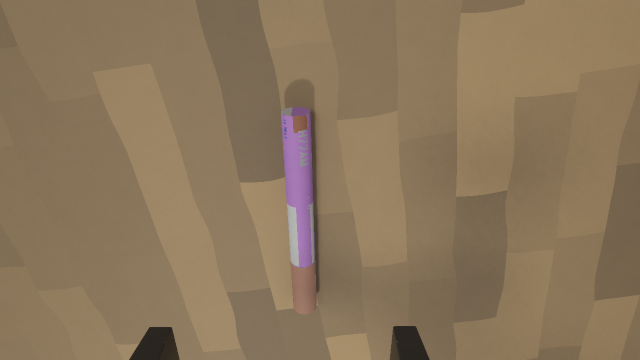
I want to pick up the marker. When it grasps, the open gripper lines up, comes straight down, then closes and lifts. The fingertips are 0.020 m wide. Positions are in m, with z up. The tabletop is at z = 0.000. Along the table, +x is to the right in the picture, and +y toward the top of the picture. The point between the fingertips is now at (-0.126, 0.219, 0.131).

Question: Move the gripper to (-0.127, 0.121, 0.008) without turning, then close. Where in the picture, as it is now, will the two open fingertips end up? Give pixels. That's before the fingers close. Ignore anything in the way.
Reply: (253, 302) and (350, 301)

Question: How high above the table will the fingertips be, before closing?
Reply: 0.008 m

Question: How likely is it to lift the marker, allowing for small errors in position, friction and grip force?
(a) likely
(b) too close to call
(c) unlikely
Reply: a
